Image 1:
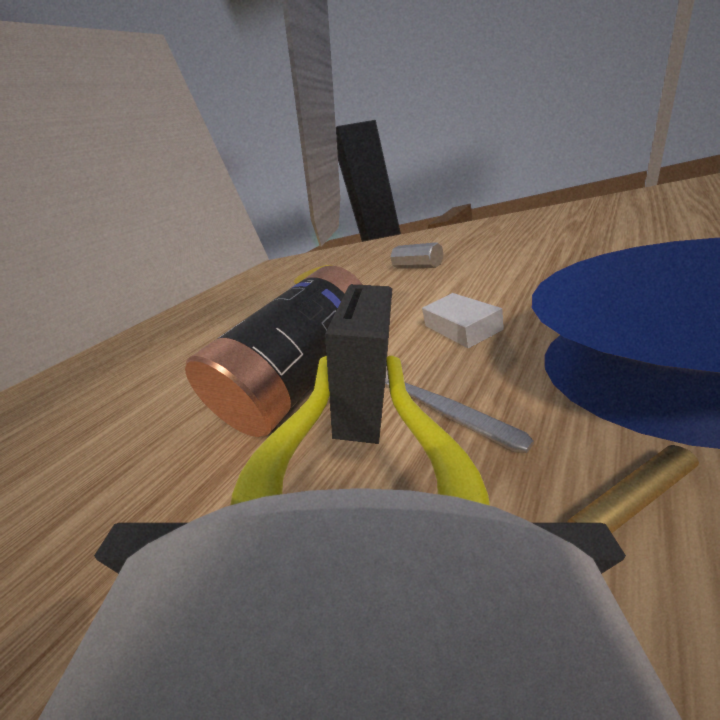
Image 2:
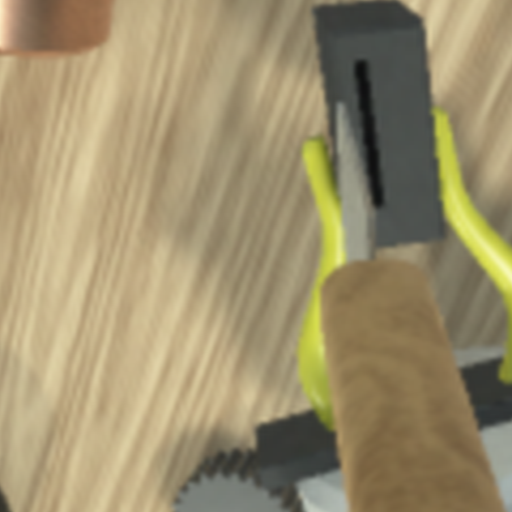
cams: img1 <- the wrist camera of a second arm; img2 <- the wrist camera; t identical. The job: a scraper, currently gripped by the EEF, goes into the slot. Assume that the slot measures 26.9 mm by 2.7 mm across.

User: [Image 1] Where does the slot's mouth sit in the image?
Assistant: (353, 301)

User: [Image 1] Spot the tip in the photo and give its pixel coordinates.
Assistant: (329, 236)

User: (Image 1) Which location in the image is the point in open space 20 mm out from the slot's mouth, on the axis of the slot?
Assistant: (353, 240)

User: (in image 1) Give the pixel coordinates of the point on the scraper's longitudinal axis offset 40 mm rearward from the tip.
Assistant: (311, 45)

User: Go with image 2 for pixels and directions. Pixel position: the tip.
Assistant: (340, 163)

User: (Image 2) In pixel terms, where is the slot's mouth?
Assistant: (369, 136)

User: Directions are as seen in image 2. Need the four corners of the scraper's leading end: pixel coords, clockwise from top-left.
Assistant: (336, 111), (339, 111), (344, 213), (341, 213)

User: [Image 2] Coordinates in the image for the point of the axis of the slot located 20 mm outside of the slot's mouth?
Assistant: (382, 157)

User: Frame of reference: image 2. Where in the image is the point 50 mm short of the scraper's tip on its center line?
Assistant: (368, 280)

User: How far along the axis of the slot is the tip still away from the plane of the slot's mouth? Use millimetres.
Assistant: 21.0 mm

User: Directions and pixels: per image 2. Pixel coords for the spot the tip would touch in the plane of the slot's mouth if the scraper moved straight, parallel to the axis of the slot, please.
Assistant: (330, 140)

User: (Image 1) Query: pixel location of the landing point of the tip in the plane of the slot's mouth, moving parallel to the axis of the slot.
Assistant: (332, 300)

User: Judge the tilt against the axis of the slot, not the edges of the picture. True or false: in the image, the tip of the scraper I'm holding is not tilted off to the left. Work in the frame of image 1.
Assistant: True

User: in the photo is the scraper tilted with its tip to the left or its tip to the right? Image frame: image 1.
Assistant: right

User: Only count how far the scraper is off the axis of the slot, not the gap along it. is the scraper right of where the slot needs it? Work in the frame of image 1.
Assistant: no

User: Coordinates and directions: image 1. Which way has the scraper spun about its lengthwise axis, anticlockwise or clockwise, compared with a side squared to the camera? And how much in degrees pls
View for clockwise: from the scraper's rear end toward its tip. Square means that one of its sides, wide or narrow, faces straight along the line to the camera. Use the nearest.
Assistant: Clockwise, 18.7°

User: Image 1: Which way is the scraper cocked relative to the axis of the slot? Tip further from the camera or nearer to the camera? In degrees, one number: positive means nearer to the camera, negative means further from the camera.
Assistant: -6.2

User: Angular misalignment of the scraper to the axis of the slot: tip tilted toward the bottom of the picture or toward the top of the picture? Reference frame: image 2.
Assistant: Up
